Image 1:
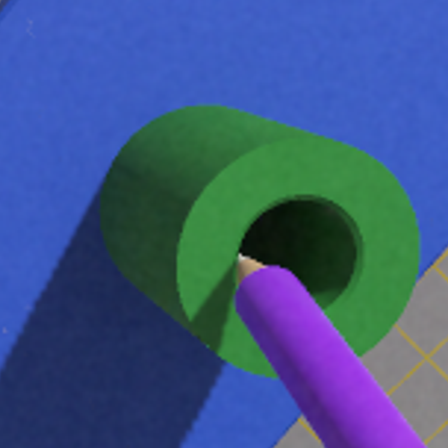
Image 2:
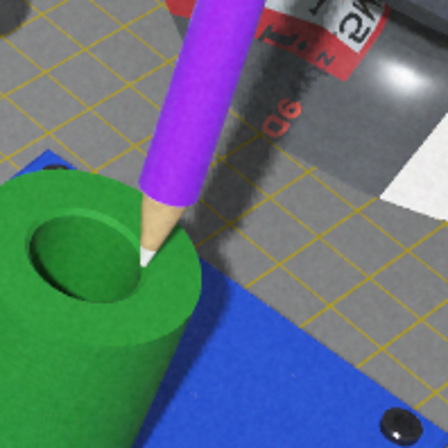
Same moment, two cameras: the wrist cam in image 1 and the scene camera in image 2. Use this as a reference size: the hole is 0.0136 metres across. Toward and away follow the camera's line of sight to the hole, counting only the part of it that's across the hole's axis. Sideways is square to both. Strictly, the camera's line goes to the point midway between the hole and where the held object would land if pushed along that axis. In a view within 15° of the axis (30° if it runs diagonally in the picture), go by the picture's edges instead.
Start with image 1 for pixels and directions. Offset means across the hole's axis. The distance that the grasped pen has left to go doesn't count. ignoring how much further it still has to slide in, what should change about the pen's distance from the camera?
make it farther
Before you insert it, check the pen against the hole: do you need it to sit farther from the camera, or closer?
Farther
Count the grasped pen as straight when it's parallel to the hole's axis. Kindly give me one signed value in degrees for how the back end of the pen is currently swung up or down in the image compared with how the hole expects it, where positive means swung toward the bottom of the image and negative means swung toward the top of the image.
+10°
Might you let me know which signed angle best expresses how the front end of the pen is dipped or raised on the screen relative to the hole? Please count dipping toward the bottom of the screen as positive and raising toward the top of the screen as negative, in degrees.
-10°
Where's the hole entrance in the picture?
(298, 260)
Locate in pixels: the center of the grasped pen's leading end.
(240, 258)
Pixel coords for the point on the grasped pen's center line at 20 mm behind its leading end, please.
(291, 330)
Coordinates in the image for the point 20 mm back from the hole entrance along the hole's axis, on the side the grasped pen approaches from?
(361, 294)
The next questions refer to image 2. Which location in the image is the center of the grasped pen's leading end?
(143, 264)
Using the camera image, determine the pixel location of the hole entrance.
(87, 254)
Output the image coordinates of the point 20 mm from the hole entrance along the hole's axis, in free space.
(132, 139)
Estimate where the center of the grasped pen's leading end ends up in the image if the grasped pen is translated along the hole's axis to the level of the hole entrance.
(142, 265)
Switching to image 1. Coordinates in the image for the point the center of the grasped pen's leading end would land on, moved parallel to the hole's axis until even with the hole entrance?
(239, 258)
